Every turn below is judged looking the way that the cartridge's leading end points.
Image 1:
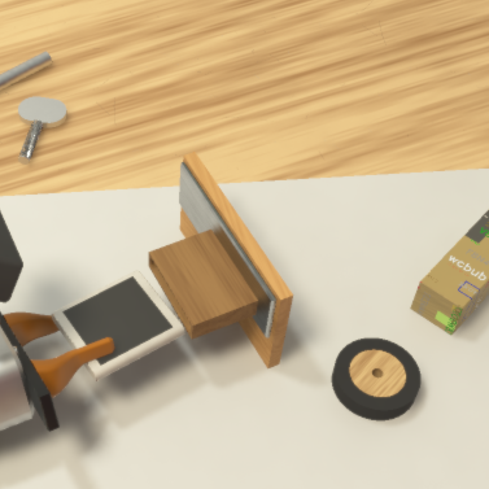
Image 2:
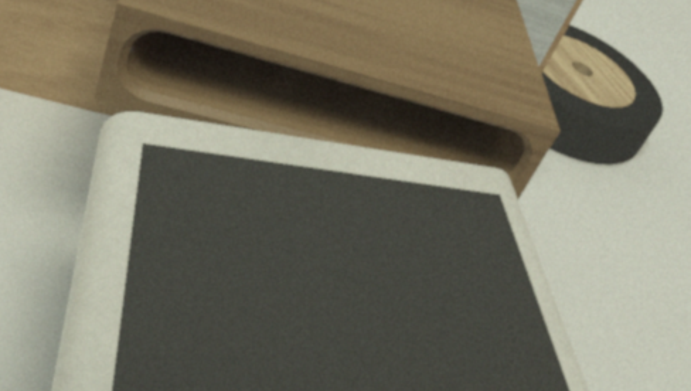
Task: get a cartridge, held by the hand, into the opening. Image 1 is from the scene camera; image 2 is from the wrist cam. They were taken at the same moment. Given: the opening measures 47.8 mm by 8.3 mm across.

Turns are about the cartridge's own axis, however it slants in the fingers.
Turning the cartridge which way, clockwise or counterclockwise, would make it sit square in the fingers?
counterclockwise
